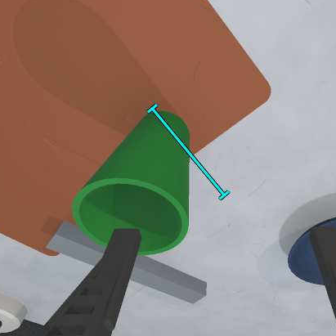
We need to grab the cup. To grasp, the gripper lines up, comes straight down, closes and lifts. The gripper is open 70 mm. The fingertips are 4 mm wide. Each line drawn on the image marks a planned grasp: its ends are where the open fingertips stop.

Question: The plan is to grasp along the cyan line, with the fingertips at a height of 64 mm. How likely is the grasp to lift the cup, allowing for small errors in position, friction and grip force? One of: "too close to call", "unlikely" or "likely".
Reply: unlikely
